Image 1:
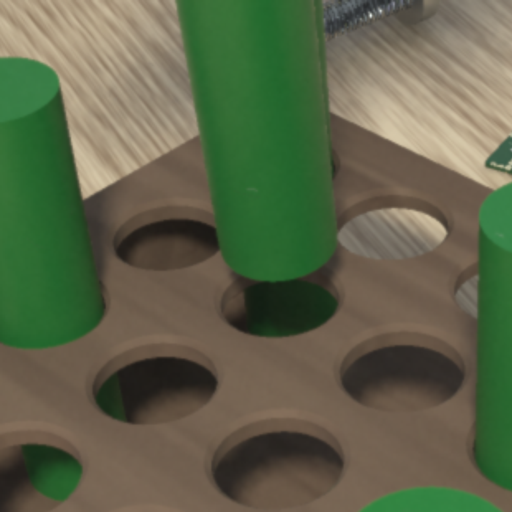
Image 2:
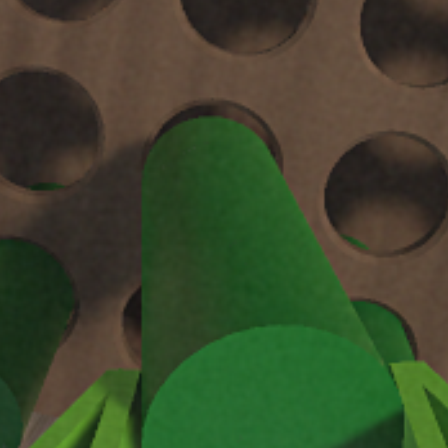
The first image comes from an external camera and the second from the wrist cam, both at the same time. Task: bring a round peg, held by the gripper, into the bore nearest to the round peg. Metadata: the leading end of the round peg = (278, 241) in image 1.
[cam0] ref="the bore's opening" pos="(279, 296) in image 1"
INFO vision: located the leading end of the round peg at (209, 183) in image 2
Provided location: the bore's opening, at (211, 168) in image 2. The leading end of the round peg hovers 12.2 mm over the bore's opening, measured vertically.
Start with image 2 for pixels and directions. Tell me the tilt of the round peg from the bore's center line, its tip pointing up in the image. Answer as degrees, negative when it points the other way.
-1.2
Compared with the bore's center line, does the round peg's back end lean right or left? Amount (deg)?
Right, 5.0 degrees
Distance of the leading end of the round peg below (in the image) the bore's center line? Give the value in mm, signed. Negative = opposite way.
-1.0
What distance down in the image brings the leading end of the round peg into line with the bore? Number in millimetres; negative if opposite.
1.0
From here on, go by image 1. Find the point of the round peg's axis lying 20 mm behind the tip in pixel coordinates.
(265, 146)
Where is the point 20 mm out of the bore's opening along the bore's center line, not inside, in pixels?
(270, 201)
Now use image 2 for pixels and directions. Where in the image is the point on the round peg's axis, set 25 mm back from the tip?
(221, 231)
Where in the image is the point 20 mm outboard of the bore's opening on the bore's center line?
(208, 204)
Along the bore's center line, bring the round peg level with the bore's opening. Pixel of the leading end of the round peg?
(211, 162)
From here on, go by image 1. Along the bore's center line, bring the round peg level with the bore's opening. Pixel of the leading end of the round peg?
(284, 297)
